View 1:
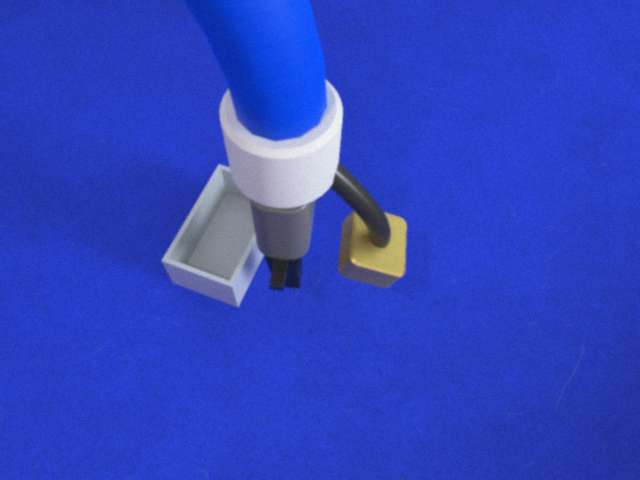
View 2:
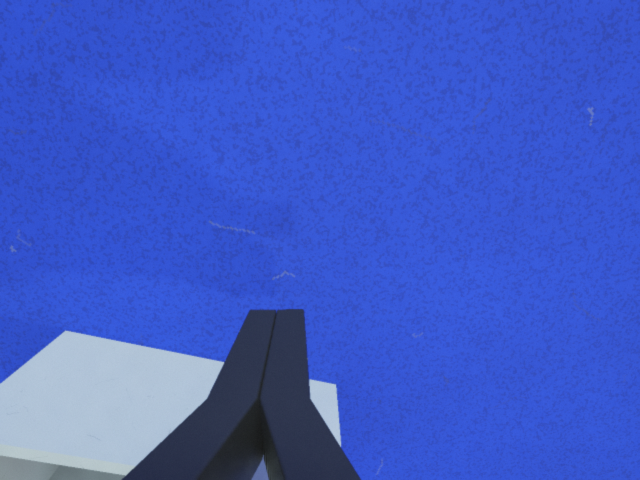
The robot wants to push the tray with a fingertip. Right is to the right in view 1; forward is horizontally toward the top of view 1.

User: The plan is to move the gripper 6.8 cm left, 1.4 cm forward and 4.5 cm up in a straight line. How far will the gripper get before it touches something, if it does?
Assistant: All the way
